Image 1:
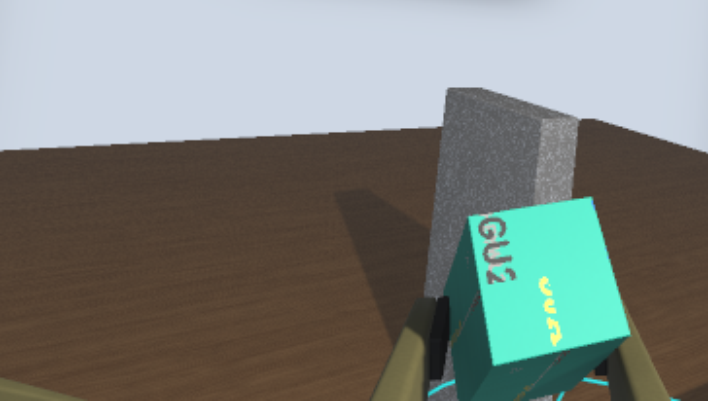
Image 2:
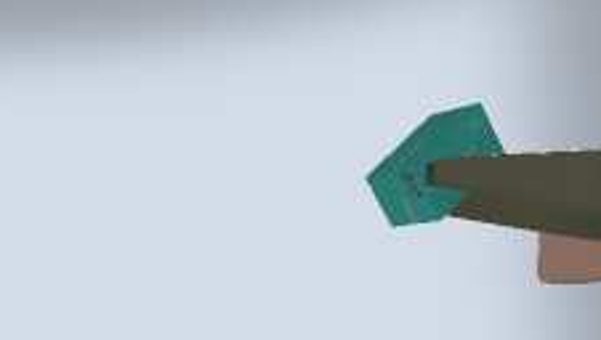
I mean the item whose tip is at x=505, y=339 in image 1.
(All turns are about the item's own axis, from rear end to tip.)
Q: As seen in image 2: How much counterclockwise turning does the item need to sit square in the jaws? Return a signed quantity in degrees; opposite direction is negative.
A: +12
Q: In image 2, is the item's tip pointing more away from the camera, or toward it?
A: Toward
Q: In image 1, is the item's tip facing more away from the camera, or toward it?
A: Away
